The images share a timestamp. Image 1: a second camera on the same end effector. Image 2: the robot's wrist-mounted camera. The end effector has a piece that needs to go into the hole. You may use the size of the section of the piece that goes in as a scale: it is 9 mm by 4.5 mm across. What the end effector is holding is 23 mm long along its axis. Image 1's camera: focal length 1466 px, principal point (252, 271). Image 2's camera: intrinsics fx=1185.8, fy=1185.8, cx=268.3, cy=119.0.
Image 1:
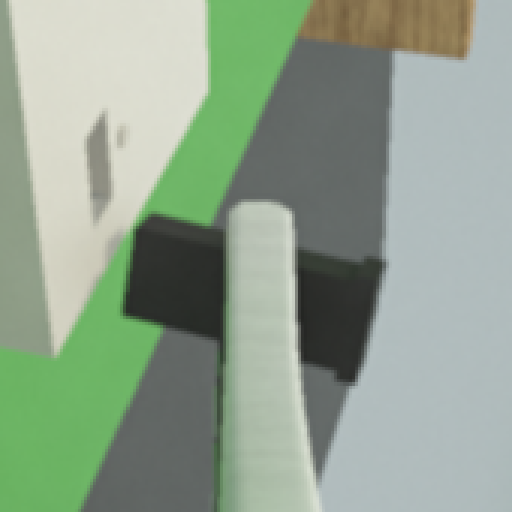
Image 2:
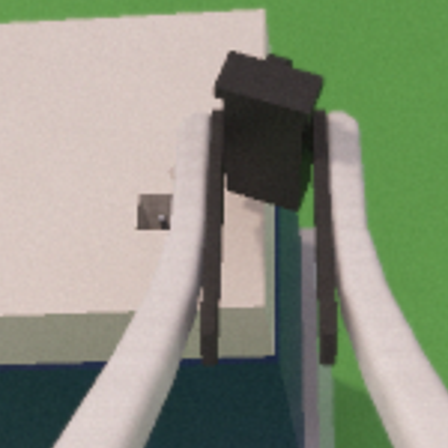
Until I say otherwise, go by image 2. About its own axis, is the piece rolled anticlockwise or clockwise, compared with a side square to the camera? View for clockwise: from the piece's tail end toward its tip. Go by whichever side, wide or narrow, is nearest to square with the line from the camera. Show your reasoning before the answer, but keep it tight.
Across its tip, its midline runs from (233, 177) to (304, 198)
Square to the camera, that would run from (231, 187) to (306, 187)
So it's rolled about 19° clockwise
=> Clockwise

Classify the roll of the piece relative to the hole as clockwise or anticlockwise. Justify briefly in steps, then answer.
Across its tip, its midline runs from (233, 177) to (304, 198)
Matched to the hole, that would run from (231, 187) to (306, 187)
So it's rolled about 19° clockwise
=> Clockwise

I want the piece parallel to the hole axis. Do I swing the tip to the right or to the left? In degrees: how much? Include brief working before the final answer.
Tip at (268, 187)
20 mm back along its center line: (268, 94)
If it were straight, that would be at (252, 95)
The difference has a component of 16.0 px to the right
At about 9.42 px/mm, that's 16.0 / 9.42 = 1.7 mm
Its tail end leans asin(1.7 / 20) = 5° that way, so its tip points to the left
=> 5° right

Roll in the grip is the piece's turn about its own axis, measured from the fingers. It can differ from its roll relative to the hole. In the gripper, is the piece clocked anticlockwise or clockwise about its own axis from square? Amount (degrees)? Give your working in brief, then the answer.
Across its tip, its midline runs from (233, 177) to (304, 198)
Square in the fingers, that would run from (231, 187) to (306, 187)
So it's rolled about 19° clockwise
=> 19° clockwise
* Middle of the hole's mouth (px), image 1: (99, 169)
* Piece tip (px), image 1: (134, 263)
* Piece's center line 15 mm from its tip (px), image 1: (290, 303)
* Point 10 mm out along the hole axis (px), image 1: (210, 187)
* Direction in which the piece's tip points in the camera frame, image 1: [-0.96, -0.24, 0.16]
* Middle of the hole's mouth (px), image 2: (175, 210)
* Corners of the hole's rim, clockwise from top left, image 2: (138, 194), (215, 191), (214, 227), (136, 230)
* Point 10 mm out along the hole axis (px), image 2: (162, 169)
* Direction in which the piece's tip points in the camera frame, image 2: [0.00, 0.54, 0.84]
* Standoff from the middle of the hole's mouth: 1.8 mm
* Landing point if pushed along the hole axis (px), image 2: (270, 194)
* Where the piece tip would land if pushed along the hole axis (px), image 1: (115, 260)

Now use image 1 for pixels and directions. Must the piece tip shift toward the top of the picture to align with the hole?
Yes

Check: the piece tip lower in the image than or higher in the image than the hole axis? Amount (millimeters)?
7.8 mm lower
